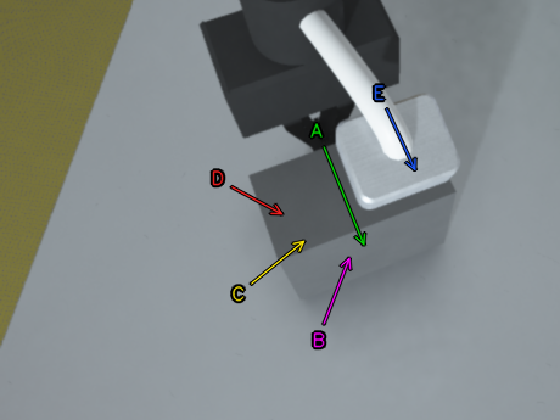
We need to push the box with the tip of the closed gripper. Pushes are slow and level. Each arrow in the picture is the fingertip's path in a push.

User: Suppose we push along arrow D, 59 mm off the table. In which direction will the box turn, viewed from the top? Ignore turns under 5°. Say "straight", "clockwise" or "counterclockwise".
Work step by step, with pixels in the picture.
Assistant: The push goes from (231, 187) to (281, 213).
In the picture, it goes mostly right.
The center of mass is at (355, 212). Projected to the push's height, it's at (355, 206).
The push's line passes below the center of mass.
Pushing right, below the center of mass, turns it counterclockwise.
Answer: counterclockwise
